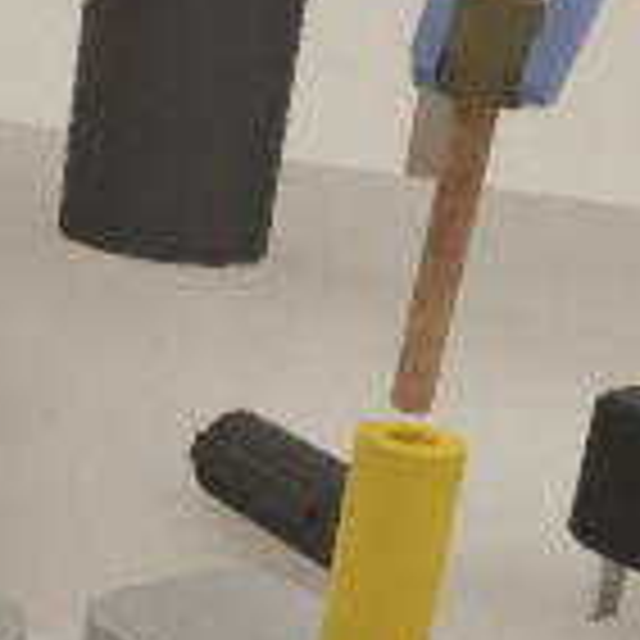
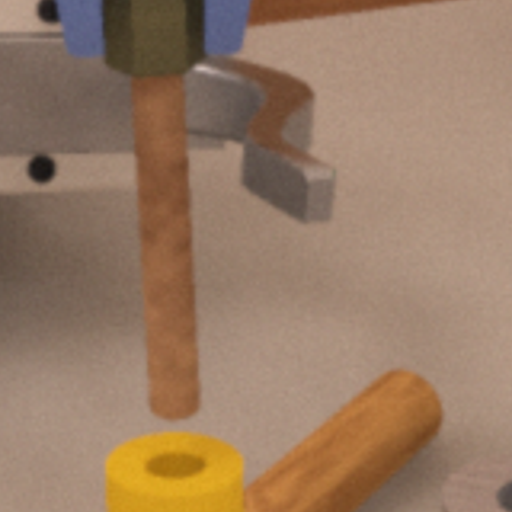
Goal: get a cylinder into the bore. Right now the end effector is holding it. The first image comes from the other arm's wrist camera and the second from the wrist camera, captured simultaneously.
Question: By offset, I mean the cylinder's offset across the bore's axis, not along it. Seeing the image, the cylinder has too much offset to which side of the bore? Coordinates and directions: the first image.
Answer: The left

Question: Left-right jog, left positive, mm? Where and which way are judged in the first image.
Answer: -0.9 mm

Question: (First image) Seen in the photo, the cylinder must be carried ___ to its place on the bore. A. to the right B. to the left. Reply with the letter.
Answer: A

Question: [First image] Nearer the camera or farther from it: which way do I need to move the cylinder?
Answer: Farther from it.

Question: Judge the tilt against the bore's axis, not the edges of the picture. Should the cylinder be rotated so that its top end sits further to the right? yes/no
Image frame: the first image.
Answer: no

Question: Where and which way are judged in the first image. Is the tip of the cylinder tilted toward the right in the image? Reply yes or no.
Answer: no

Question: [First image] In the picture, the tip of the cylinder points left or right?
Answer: left
